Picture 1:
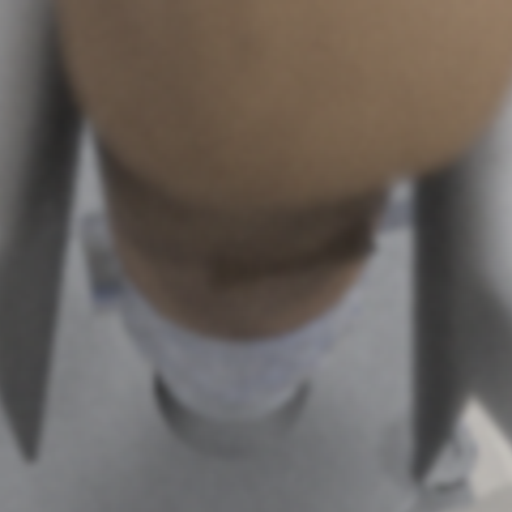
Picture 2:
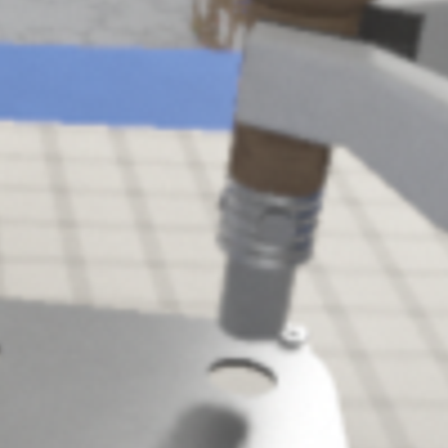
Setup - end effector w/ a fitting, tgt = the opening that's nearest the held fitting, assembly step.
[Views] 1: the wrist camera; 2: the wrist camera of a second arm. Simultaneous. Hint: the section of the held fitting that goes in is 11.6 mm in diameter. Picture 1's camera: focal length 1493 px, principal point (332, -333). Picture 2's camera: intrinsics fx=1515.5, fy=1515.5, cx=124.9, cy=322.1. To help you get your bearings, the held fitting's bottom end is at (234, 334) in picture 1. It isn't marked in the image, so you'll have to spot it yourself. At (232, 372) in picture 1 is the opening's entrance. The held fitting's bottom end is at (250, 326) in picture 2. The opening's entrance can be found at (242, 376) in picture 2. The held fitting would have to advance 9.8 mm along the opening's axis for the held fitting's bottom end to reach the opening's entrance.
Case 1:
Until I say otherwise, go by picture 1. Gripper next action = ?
It's lined up and straight, so slide it straight in.
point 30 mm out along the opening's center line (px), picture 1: (241, 240)
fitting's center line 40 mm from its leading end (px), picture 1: (251, 106)
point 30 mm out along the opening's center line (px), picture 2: (270, 215)
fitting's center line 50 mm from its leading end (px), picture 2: (300, 34)
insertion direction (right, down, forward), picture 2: [-0.11, 0.86, 0.50]
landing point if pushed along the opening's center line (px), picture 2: (242, 376)
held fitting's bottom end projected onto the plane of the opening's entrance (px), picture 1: (232, 370)

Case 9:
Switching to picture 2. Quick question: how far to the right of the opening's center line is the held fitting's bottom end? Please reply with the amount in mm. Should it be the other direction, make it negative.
0
